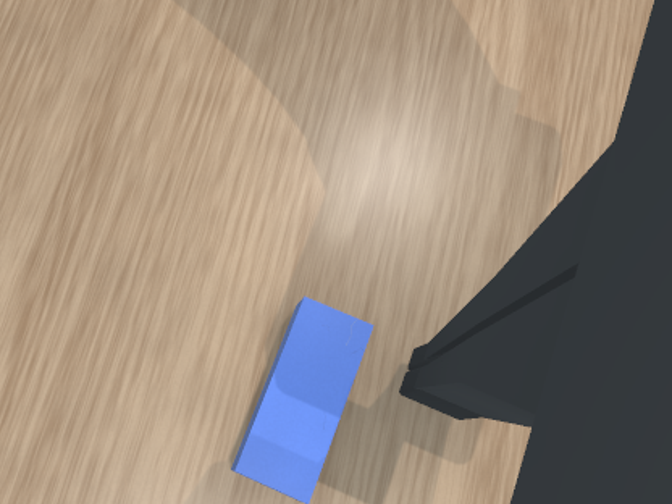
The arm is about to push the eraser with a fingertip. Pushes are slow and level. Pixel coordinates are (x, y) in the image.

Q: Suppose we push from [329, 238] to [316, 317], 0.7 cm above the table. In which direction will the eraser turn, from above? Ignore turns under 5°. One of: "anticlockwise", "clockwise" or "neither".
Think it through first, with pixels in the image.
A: In the image, it goes mostly down.
The center of mass is at [302, 397].
The push's line passes through the center of mass.
Pushing down, through the center of mass, slides it with almost no turn.
Answer: neither
